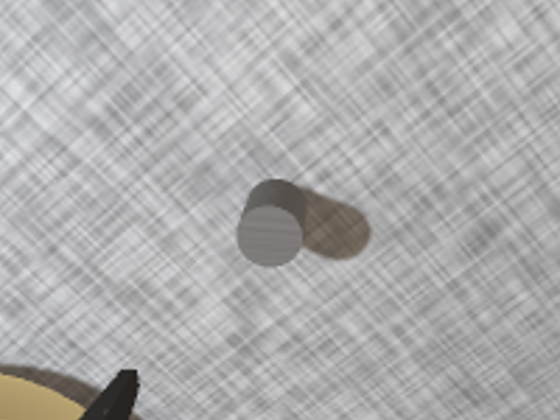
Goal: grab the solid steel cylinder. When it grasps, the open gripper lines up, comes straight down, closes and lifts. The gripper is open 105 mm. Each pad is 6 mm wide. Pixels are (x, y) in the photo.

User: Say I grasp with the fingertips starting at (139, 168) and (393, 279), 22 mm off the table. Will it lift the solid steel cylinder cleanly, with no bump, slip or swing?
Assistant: Yes
